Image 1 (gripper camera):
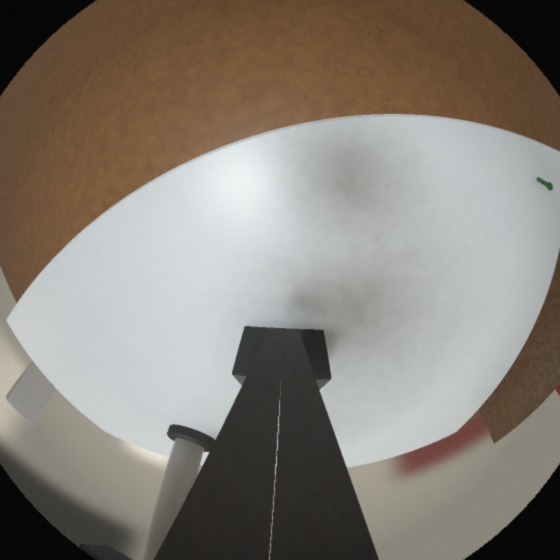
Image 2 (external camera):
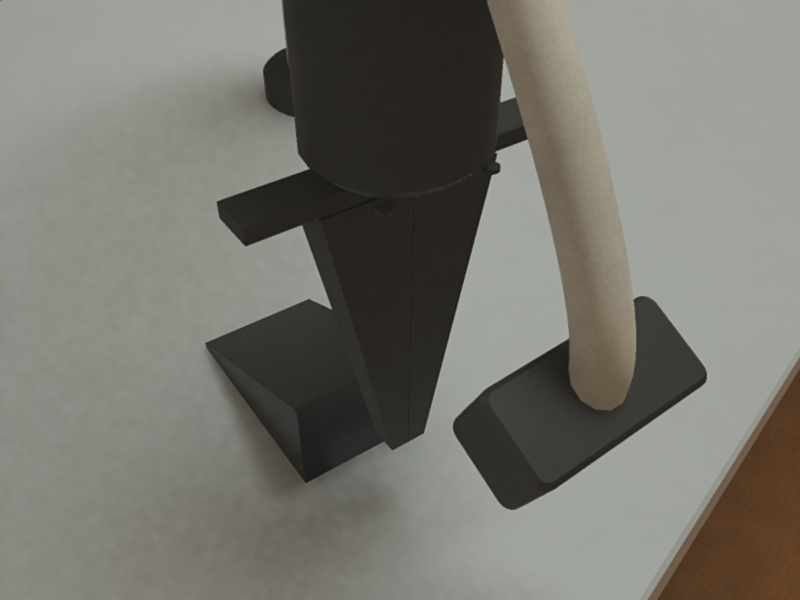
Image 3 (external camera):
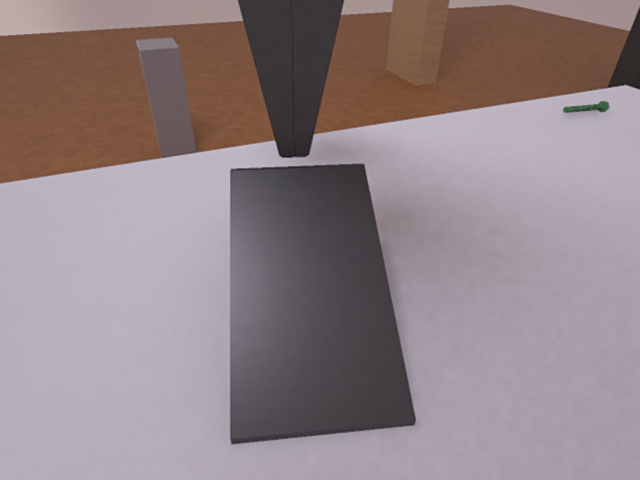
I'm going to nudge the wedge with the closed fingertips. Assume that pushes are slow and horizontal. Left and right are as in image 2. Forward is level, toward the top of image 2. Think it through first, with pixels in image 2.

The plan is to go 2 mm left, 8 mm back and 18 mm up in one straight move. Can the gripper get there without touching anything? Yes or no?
Path of the gripper's tip: (399, 435) to (394, 419)
Height above the table: 35 mm to 53 mm
Nothing is in the way.
Answer: Yes
